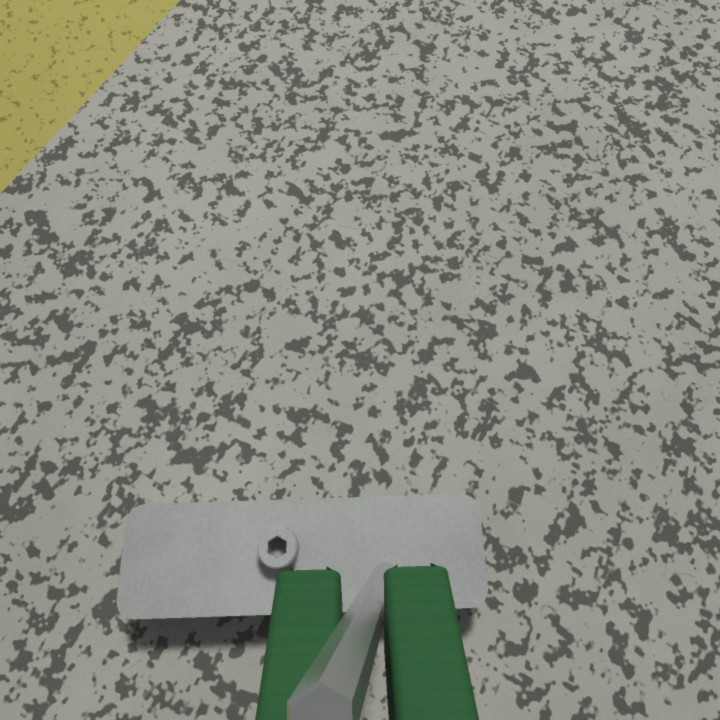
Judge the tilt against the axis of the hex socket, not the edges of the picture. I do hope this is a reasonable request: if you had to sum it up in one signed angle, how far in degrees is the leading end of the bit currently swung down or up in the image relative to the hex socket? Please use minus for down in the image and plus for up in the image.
+4°
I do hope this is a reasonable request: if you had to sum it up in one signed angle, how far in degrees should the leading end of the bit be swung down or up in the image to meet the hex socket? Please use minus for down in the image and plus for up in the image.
-4°
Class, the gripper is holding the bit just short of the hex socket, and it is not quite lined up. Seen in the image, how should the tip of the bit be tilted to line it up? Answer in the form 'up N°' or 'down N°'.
down 4°
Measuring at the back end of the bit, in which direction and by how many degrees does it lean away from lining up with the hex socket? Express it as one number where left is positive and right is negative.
+5°
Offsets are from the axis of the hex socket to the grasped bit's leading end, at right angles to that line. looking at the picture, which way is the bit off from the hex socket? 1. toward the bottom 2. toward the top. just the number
1
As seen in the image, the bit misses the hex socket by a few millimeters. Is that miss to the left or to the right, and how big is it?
To the right, 26 mm
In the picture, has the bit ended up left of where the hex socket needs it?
No
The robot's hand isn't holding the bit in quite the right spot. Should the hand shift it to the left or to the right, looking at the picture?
It should shift it to the left.
